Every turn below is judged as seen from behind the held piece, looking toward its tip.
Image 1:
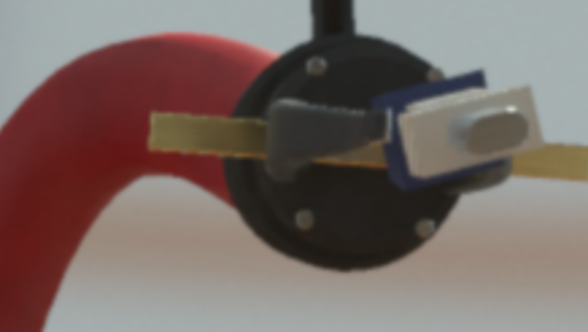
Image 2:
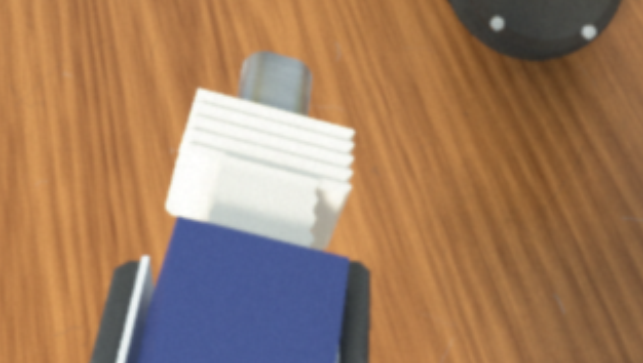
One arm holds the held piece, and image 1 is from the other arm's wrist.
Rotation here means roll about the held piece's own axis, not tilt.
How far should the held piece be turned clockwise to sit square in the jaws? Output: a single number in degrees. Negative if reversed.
-19
